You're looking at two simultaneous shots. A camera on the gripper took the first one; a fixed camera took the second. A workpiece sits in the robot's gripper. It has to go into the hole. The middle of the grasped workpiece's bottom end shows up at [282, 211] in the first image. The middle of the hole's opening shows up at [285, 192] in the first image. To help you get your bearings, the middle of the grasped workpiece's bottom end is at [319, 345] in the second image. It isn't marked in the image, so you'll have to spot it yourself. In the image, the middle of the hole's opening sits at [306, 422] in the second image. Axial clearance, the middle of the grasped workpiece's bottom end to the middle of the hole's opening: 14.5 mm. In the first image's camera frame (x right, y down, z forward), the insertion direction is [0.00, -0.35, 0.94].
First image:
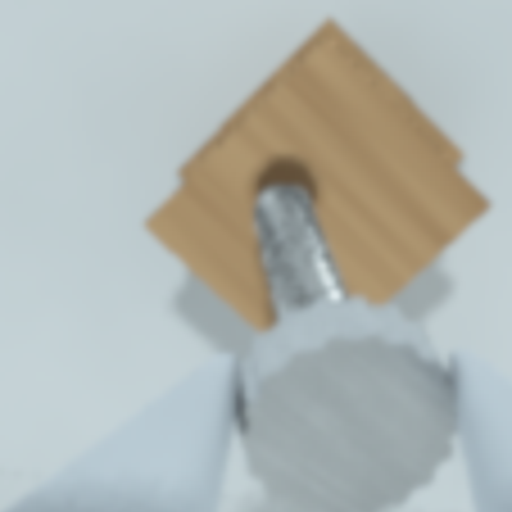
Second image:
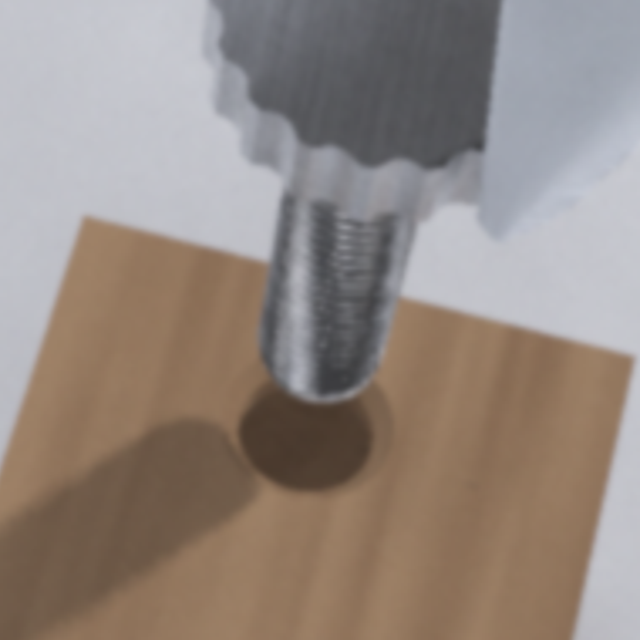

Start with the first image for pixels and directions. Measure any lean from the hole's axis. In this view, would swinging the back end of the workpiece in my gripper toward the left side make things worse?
No
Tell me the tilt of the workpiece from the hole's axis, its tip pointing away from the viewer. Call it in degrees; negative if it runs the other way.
-3.6
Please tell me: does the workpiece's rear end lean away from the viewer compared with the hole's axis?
yes
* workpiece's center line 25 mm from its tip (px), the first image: [299, 265]
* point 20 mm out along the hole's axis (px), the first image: [280, 220]
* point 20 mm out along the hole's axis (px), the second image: [322, 312]
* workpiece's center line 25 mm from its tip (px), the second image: [341, 246]
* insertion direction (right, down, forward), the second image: [0.03, 0.64, 0.77]
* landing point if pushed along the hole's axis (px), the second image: [308, 424]
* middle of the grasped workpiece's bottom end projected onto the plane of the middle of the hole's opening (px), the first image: [286, 192]
